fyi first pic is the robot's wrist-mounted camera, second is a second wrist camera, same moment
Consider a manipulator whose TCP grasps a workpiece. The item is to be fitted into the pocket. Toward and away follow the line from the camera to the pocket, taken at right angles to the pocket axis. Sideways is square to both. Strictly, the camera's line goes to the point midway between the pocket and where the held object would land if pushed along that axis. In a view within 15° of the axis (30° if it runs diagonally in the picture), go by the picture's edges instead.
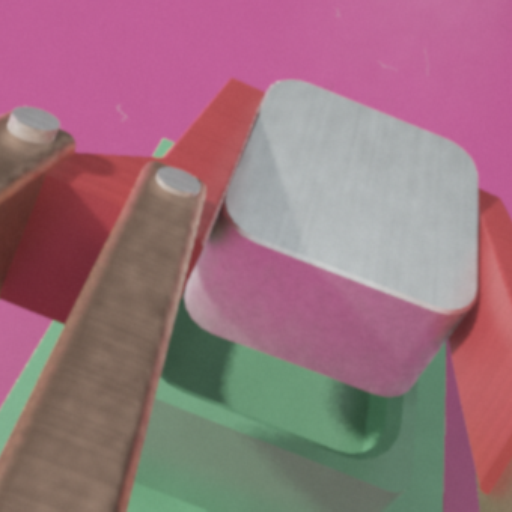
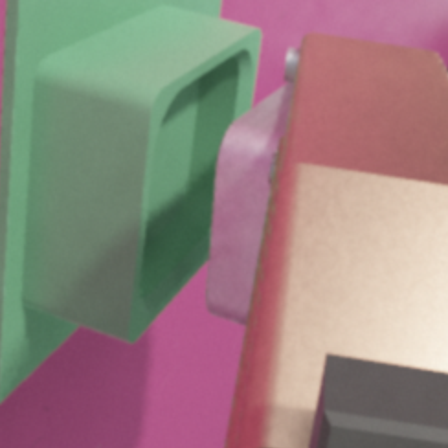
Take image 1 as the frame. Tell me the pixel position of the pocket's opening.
(291, 311)
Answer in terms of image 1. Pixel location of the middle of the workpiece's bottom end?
(317, 269)
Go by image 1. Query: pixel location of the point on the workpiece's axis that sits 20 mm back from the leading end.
(362, 185)
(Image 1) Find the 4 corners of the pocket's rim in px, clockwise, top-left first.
(216, 192), (403, 273), (386, 461), (141, 362)
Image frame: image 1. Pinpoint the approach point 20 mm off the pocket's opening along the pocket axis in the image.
(339, 232)
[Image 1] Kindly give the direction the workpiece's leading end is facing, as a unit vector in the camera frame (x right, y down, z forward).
[-0.36, 0.76, 0.54]
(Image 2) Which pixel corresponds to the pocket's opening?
(200, 174)
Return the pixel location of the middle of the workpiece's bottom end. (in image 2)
(254, 191)
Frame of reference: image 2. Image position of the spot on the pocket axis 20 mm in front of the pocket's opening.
(299, 204)
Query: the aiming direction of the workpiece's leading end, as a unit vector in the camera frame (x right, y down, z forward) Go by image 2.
[-0.93, -0.20, 0.32]
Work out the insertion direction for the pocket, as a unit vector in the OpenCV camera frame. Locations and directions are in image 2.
[-0.94, -0.24, 0.26]
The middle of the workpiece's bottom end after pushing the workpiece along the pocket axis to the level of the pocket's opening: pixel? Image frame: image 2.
(200, 174)
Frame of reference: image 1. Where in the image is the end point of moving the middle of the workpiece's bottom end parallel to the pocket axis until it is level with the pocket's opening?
(292, 311)
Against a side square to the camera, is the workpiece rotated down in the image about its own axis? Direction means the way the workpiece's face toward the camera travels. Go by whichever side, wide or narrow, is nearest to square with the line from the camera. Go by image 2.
Yes
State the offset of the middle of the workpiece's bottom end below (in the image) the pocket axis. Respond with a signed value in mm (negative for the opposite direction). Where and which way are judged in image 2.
0
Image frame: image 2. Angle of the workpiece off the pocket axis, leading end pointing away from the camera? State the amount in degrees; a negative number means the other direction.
4
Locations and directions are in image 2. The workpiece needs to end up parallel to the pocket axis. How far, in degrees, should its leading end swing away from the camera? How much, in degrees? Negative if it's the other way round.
-4
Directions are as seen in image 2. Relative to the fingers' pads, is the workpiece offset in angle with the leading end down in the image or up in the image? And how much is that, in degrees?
Unclear from this view: somewhere between 11 degrees up and 23 degrees down. A closer look or another angle would help.
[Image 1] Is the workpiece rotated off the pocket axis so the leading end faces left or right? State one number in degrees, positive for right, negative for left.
2
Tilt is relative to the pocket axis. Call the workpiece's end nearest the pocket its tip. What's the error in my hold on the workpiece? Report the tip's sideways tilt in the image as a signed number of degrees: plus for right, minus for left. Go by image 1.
2°
